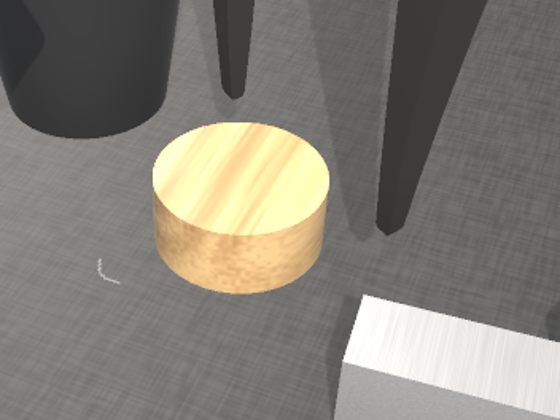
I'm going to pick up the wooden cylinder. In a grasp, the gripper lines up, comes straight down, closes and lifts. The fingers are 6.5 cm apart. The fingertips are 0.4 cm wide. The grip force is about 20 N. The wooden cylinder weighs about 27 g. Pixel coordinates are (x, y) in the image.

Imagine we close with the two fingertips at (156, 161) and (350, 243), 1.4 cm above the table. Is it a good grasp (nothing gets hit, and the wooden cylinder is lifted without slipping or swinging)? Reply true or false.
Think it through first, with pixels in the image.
Way in: clear.
The fingers overlap it by 0.8 cm from their tips.
Width at the pads: 4.9 cm
Once gripped, the pads press on it head-on.
Weight: about 27 g
Center of mass: (239, 204), 0.1 cm horizontally from the middle of where it's gripped
The pads can hold that.
Answer: true
